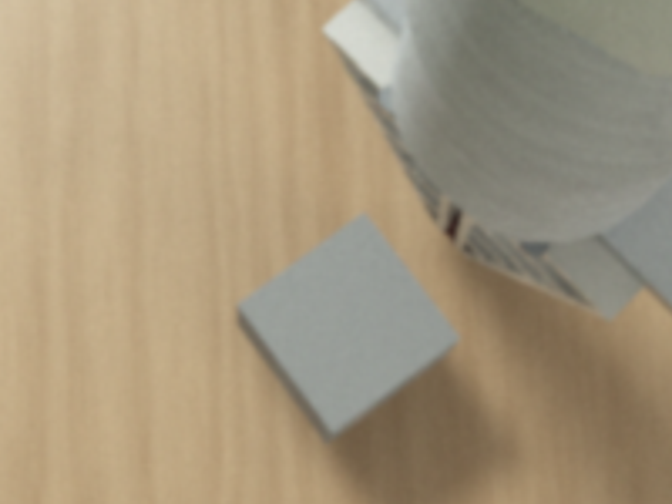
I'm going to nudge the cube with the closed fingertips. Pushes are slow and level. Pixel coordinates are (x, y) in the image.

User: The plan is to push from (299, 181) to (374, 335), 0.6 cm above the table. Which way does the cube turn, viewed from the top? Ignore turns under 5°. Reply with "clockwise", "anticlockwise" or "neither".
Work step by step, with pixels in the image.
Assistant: In the image, it goes mostly down.
The center of mass is at (344, 331). Projected to the push's height, it's at (342, 337).
The push's line passes right of the center of mass.
Pushing down, right of the center of mass, turns it clockwise.
Answer: clockwise
